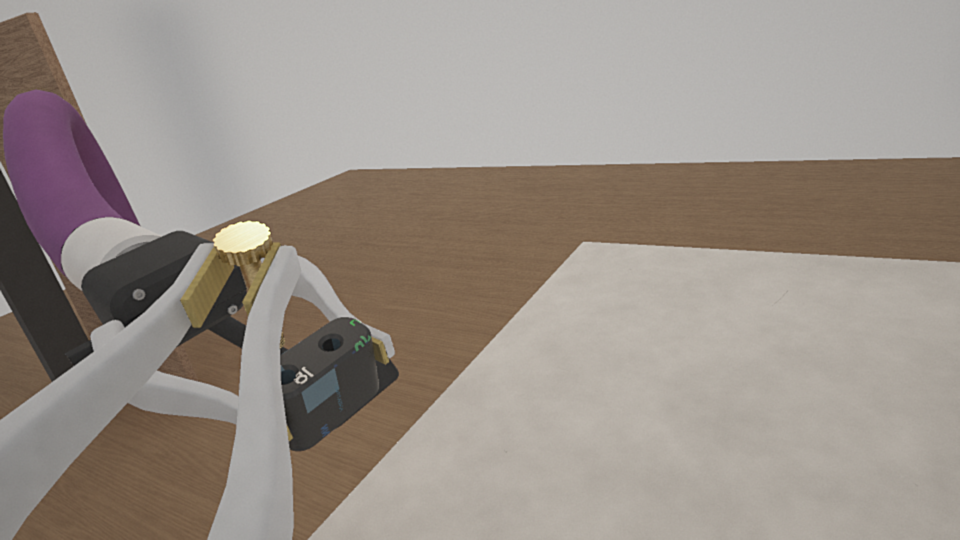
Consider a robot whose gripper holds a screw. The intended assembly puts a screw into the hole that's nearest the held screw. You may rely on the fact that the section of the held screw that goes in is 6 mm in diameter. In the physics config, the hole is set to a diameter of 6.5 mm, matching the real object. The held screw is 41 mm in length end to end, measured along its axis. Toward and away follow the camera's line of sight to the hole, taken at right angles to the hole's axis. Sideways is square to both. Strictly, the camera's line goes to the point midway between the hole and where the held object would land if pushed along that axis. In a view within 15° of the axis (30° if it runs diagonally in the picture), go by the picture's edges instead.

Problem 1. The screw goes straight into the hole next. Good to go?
Yes. It's lined up and straight, so slide it straight in.
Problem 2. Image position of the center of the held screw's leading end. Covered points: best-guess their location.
(275, 343)
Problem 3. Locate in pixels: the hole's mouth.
(285, 374)
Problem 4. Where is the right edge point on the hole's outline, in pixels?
(295, 371)
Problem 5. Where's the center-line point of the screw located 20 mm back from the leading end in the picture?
(260, 296)
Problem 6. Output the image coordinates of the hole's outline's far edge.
(283, 367)
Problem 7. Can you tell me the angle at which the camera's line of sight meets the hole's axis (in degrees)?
44
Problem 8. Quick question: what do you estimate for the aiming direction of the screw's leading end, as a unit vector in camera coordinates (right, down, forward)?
[-0.01, 0.78, 0.63]
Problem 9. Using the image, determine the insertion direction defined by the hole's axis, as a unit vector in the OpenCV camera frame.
[-0.01, 0.78, 0.63]
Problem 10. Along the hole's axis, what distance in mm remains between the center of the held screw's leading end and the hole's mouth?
14.7 mm
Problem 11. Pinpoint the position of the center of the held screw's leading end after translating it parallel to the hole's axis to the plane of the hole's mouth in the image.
(285, 374)
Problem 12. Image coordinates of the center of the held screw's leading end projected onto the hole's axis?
(275, 343)
